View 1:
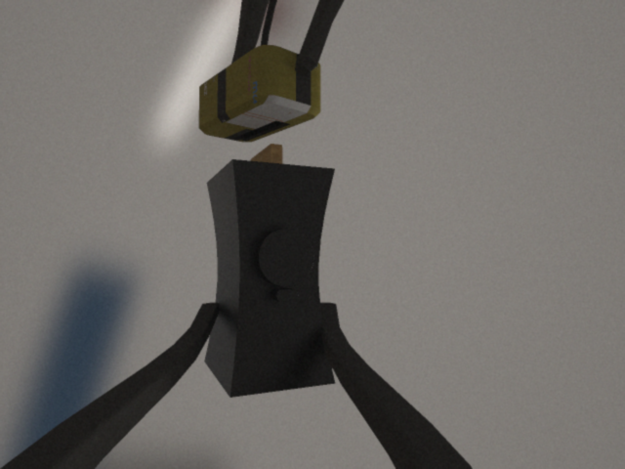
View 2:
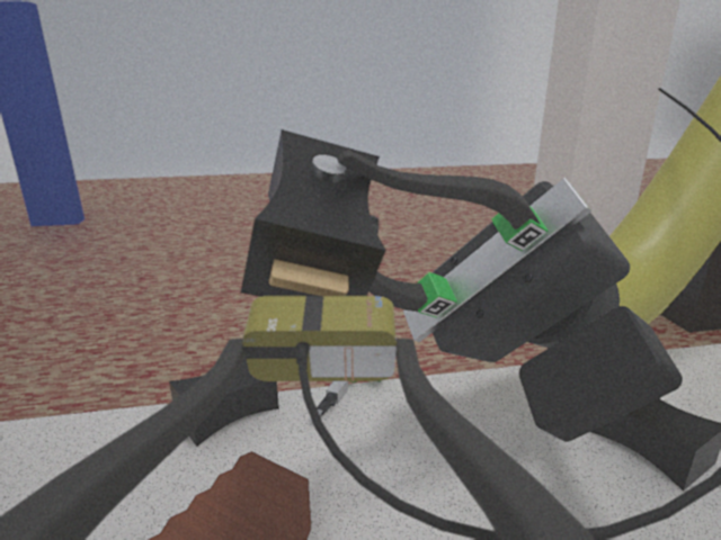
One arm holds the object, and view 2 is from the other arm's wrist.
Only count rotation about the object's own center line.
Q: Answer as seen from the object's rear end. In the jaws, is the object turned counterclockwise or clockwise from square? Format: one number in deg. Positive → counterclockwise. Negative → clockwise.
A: -22.3
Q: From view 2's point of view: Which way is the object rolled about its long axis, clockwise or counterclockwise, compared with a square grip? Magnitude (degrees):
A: 22.3 deg counterclockwise
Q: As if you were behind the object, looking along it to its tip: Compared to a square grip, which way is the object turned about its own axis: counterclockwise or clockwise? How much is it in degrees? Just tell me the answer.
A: 22.3 deg clockwise
